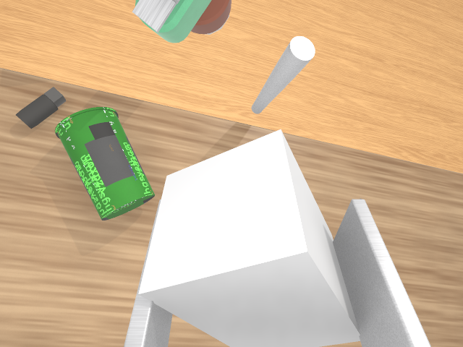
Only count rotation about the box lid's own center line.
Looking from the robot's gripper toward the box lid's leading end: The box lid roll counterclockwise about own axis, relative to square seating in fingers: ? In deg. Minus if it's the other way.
28
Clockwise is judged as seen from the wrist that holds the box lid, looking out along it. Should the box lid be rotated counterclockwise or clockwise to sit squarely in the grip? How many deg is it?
28° clockwise
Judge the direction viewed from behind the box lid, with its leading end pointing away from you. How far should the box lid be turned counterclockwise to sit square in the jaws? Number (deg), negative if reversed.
-28
